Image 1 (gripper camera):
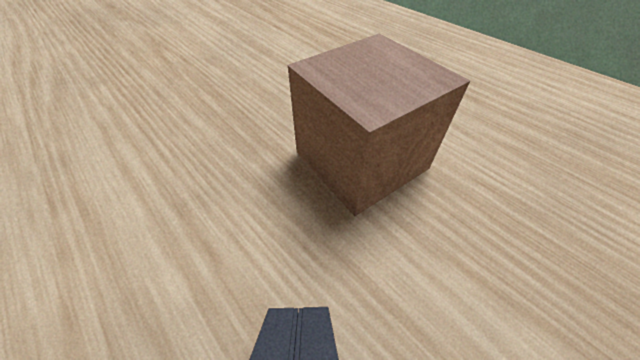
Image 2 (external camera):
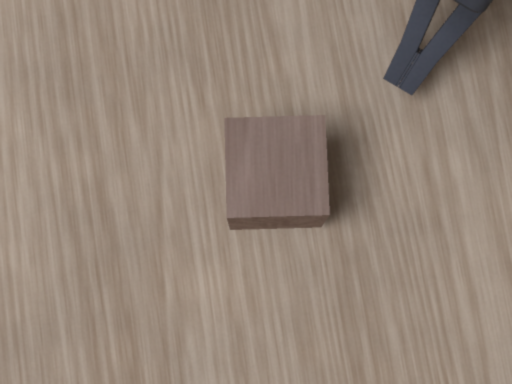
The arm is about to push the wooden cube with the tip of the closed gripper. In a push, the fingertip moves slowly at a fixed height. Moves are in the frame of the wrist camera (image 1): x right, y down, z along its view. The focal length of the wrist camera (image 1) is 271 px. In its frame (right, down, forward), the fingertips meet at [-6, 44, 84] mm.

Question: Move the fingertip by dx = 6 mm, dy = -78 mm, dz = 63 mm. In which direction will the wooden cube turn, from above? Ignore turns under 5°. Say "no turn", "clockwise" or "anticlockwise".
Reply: clockwise
